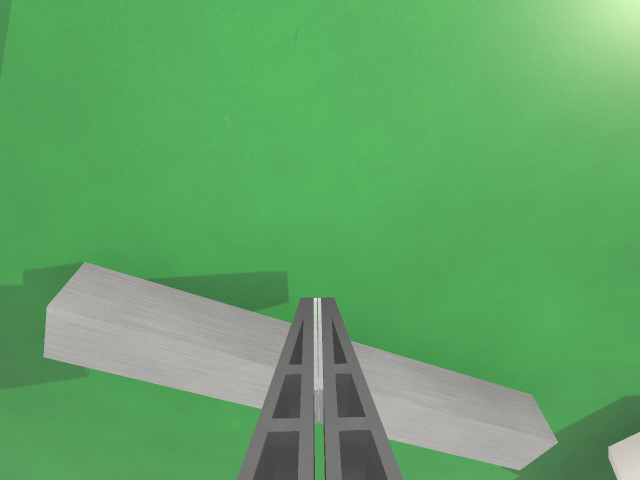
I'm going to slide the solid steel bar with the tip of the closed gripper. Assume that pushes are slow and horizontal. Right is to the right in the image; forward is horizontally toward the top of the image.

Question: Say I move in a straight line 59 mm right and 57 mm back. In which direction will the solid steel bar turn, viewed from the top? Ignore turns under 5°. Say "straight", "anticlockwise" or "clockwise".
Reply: clockwise

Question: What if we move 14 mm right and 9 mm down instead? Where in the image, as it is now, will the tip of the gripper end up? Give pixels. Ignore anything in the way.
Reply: (363, 292)

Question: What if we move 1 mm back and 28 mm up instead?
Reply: (318, 405)

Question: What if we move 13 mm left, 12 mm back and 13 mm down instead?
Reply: (277, 311)

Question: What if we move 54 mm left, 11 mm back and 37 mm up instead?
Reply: (65, 475)
